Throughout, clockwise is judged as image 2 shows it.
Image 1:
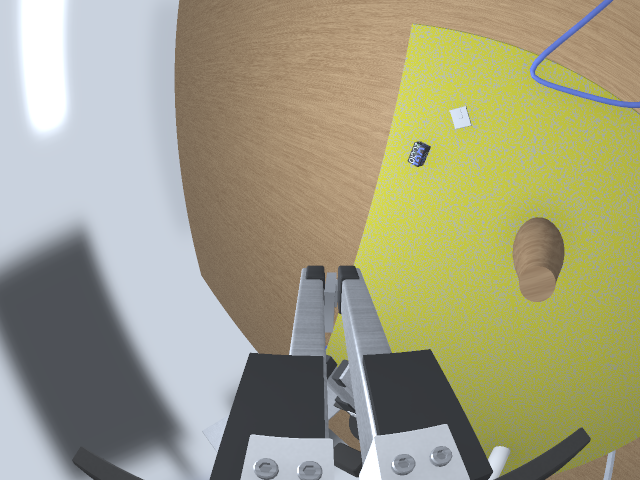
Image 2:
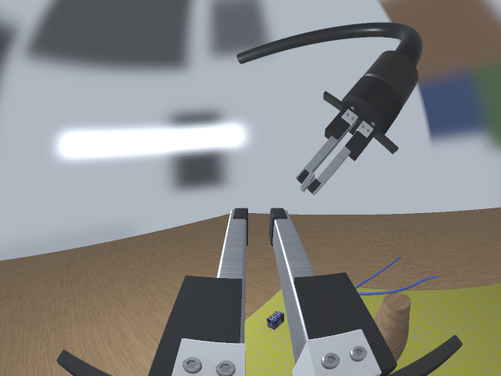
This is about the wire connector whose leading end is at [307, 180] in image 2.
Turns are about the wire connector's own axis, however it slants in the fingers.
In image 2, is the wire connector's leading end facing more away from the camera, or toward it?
toward

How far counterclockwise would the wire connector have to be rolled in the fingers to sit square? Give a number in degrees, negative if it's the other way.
-6

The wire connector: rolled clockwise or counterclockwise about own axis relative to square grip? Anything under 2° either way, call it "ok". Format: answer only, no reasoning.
counterclockwise
